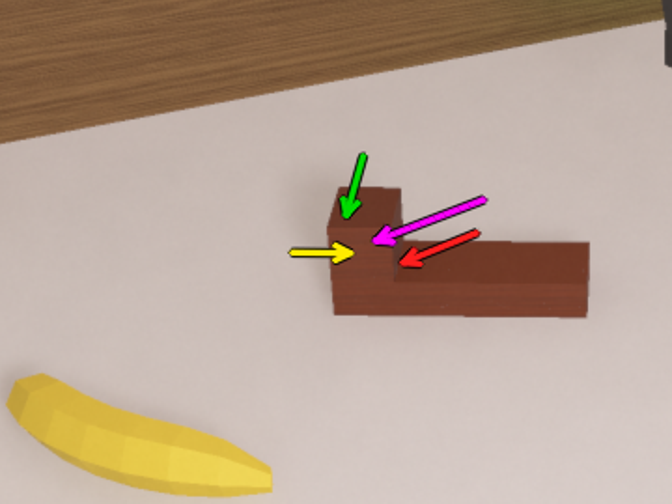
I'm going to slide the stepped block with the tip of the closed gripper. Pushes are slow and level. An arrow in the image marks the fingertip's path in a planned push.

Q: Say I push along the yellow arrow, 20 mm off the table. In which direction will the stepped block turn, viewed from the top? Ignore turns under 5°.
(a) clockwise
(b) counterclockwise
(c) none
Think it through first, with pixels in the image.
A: The push goes from [292, 252] to [350, 253].
In the image, it goes mostly right.
The center of mass is at [436, 266]. Projected to the push's height, it's at [435, 253].
The push's line passes through the center of mass.
Pushing right, through the center of mass, slides it with almost no turn.
Answer: c
